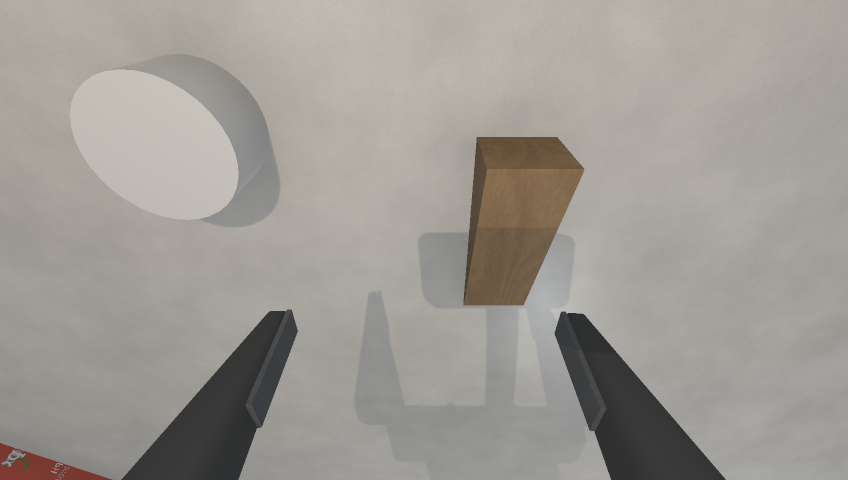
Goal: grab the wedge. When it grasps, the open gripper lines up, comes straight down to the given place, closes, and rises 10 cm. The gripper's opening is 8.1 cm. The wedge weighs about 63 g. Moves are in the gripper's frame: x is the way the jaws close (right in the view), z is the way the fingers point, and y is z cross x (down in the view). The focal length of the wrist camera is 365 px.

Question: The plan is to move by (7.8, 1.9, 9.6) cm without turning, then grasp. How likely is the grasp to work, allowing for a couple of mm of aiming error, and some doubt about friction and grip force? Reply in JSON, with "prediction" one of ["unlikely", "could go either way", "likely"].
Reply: {"prediction": "unlikely"}

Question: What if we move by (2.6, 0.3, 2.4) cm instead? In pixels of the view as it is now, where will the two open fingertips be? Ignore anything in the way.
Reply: (385, 278) and (606, 279)

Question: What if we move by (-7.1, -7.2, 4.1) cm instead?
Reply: (45, 41) and (322, 42)

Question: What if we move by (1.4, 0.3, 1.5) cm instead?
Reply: (349, 293) and (582, 295)

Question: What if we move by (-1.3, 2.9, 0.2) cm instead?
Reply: (276, 370) and (500, 372)
